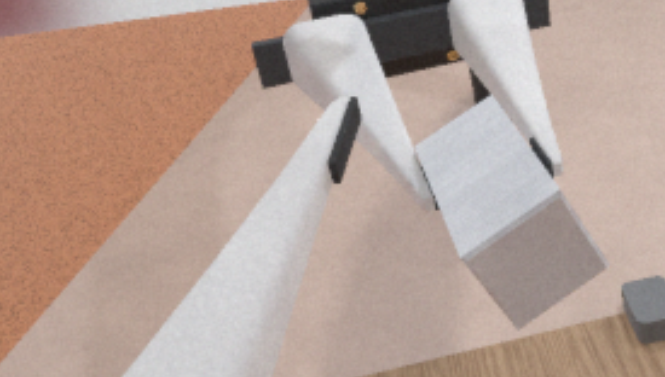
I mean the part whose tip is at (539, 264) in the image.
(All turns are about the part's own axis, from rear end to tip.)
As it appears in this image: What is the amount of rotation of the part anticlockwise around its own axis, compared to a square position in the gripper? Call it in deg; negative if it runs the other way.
23
